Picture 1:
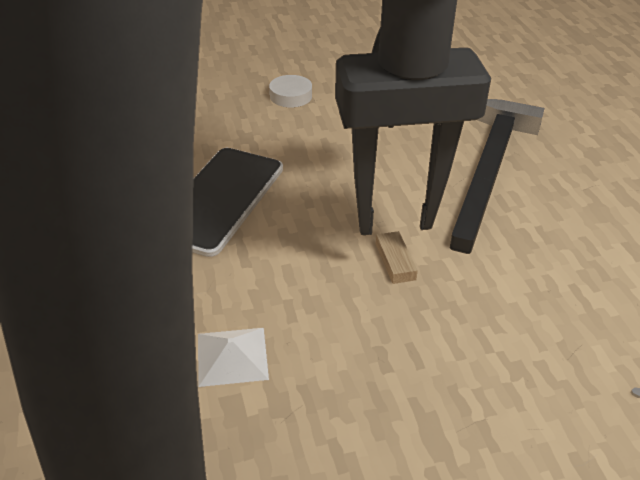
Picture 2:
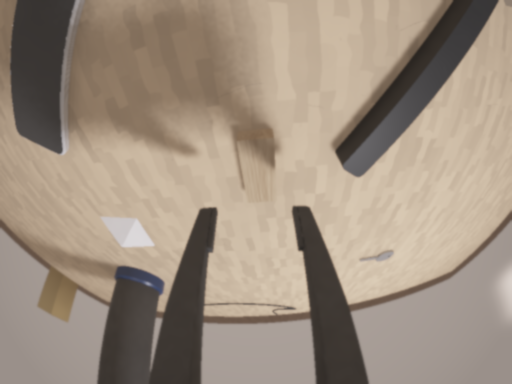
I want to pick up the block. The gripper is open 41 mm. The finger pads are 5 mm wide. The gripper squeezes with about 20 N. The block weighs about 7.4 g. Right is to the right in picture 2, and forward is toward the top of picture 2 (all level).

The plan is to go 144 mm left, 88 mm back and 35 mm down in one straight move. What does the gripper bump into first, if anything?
The pyramid
